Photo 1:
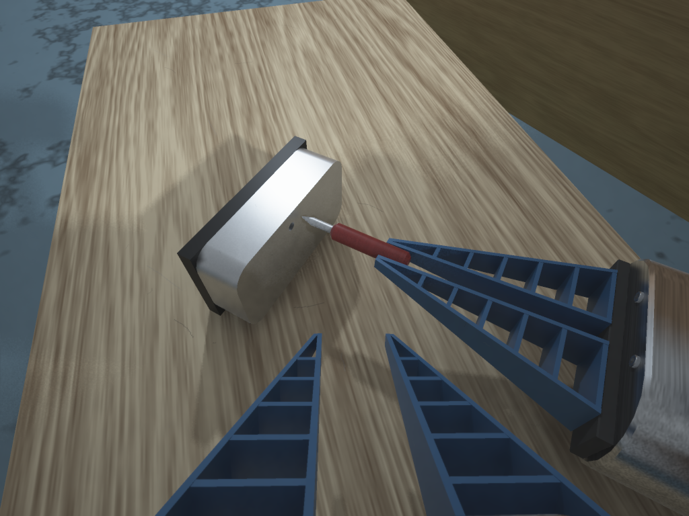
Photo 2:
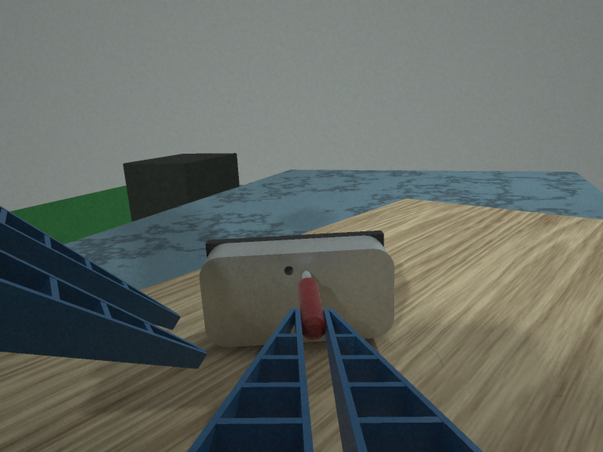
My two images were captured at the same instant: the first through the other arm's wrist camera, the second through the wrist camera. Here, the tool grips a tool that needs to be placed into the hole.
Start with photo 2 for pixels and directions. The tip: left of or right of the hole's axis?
right

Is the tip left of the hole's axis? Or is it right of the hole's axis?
right

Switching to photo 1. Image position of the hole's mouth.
[291, 226]

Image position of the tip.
[302, 216]

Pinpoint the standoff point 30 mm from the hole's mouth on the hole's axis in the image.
[339, 247]

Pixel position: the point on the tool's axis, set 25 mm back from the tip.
[340, 233]

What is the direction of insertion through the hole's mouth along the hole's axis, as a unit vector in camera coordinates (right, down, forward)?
[-0.88, -0.39, 0.28]

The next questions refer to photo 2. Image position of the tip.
[305, 270]

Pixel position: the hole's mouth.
[289, 270]

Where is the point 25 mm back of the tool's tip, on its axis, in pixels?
[308, 289]

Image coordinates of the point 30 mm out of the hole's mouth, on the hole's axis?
[289, 293]

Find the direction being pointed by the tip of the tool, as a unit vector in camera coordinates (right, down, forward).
[-0.04, -0.26, 0.97]

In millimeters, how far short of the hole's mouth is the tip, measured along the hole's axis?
1 mm

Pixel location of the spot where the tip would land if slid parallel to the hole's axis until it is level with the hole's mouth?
[305, 270]

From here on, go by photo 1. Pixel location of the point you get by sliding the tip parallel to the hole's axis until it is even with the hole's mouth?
[300, 216]
